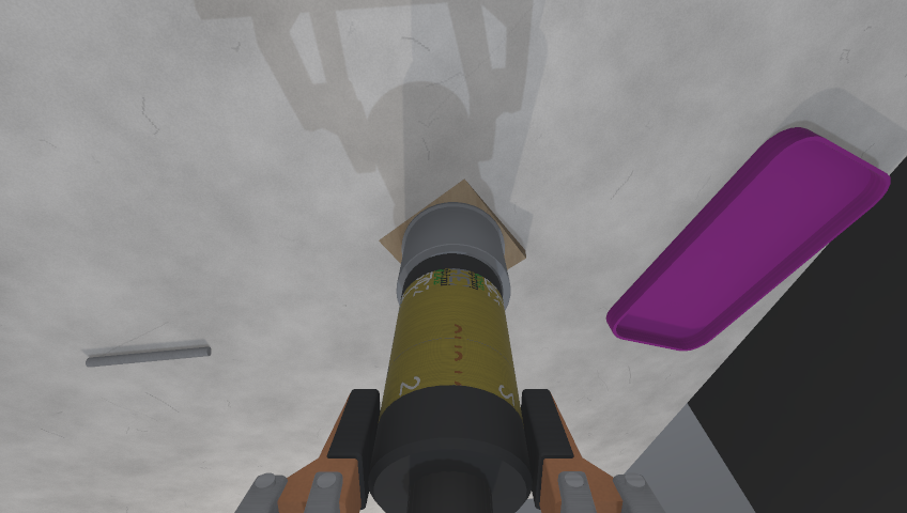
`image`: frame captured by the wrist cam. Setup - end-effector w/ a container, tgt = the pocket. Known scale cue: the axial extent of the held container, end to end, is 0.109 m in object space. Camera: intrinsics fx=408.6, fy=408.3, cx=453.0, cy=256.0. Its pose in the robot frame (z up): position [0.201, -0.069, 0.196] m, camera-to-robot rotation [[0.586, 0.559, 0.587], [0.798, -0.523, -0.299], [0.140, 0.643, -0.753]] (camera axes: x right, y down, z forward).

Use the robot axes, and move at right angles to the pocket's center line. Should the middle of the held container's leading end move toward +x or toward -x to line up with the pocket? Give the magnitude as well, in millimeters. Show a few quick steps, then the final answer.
Move to the right ≈ 0.8 mm, along [0.58, 0.80, 0.14]
Move further from the camera ≈ 3.8 mm, along [0.78, -0.60, 0.18]
x: 0.8 × 0.58 + 3.8 × 0.78 = 3.4 mm
Final answer: +x, 3.4 mm
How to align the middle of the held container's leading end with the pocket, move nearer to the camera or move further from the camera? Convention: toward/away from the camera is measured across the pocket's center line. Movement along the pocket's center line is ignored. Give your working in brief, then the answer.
Leading end at [452, 293], pocket at [453, 294]
Gap along the axis ≈ 4.2 mm
Pushed straight in, it lands at [452, 288]
Its miss has a component of 6.2 px nearer to the camera
Scale that way ≈ 1.63 px/mm
Offset = 6.2 / 1.63 = 3.8 mm
Final answer: Further
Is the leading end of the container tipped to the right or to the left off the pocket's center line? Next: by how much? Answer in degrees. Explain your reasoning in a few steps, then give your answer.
Leading end at [452, 293]
50 mm back along its center line: [451, 370]
If it were straight, that would be at [452, 367]
The difference has a component of 1.0 px to the left
At about 2.57 px/mm, that's 1.0 / 2.57 = 0.4 mm
Its tail end leans asin(0.4 / 50) = 0° that way
Final answer: 0°
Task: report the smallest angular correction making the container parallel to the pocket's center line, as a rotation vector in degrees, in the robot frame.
[-1, -1, 0]
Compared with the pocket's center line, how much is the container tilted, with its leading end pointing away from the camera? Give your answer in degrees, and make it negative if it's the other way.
-2
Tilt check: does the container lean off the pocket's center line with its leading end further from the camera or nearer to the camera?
Nearer
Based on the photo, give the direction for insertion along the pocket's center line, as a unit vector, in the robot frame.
[0.23, 0.00, -0.97]
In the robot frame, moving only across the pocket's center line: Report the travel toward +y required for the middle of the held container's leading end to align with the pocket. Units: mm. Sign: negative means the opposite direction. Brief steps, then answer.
Move to the right ≈ 0.8 mm, along [0.58, 0.80, 0.14]
Move further from the camera ≈ 3.8 mm, along [0.78, -0.60, 0.18]
y: 0.8 × 0.8 + 3.8 × -0.6 = -1.6 mm
Final answer: -1.6
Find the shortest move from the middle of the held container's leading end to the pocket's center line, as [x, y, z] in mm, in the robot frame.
[3.4, -1.7, 0.8]
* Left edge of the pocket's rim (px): [404, 294]
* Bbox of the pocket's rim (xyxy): [404, 251, 503, 332]
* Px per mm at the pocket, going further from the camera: 1.6
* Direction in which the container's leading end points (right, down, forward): [0.00, -0.53, 0.85]
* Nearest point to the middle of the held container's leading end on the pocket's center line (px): [453, 299]
